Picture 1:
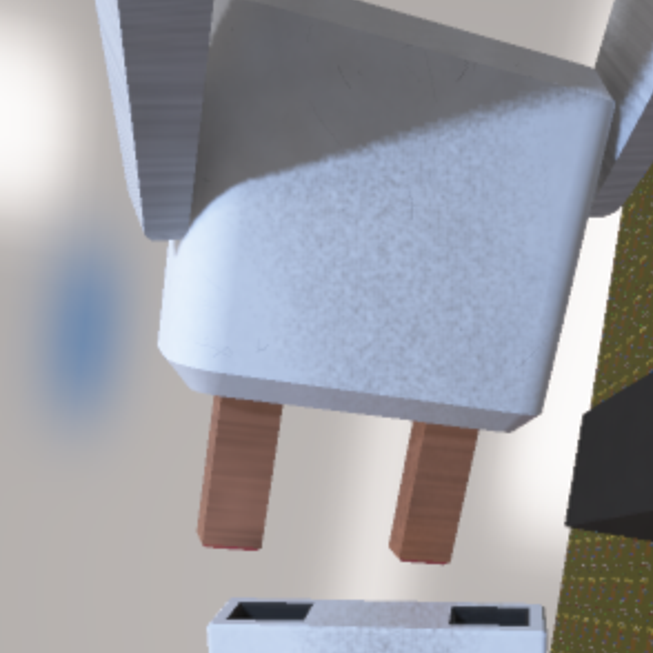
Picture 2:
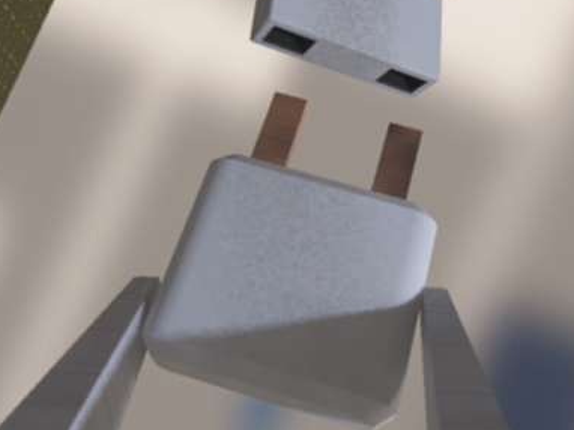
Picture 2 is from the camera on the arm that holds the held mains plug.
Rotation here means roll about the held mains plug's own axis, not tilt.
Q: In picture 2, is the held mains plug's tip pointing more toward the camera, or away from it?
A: Away
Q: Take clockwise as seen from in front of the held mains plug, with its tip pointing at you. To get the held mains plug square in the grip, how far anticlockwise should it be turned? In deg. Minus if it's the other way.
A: -6.5
